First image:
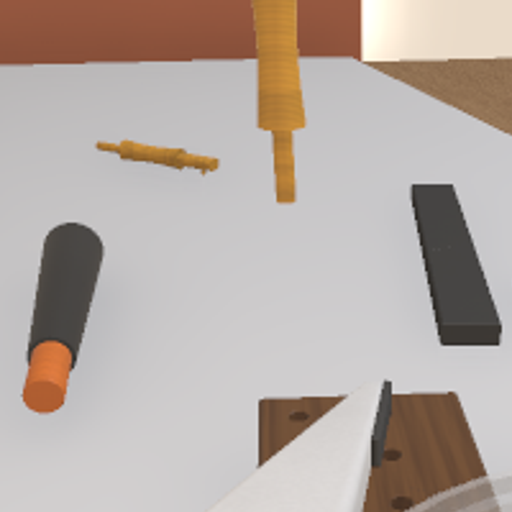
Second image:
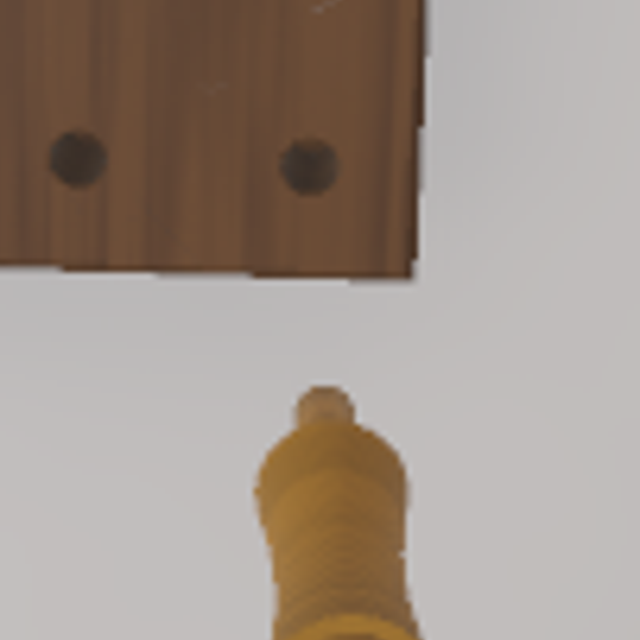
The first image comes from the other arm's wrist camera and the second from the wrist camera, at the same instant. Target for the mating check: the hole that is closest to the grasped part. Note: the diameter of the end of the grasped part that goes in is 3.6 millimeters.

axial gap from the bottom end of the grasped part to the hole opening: 43.0 mm
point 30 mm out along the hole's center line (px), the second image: (306, 282)
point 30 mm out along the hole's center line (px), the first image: (295, 276)
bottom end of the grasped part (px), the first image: (286, 201)
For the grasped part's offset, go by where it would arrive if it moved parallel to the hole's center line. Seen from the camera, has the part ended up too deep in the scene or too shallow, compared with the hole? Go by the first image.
Too deep
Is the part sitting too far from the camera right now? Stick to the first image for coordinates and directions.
Yes
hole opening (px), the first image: (298, 416)
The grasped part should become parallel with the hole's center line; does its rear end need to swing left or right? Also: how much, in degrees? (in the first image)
2° right
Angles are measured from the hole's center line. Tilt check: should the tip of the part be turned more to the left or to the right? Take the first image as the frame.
left
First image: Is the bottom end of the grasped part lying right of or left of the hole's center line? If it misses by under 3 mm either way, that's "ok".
ok
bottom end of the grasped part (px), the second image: (324, 412)
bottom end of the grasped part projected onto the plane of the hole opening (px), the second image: (327, 226)
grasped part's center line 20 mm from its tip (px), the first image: (279, 90)
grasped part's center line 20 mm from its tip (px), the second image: (335, 533)
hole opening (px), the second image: (310, 167)
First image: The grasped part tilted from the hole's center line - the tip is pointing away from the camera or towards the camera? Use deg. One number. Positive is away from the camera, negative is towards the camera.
-1
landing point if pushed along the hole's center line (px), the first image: (290, 405)
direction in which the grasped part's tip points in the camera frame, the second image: [-0.01, -0.39, 0.92]
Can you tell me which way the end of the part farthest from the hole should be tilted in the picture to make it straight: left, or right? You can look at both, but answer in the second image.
Left
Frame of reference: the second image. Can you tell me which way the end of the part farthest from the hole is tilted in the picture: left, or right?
Right
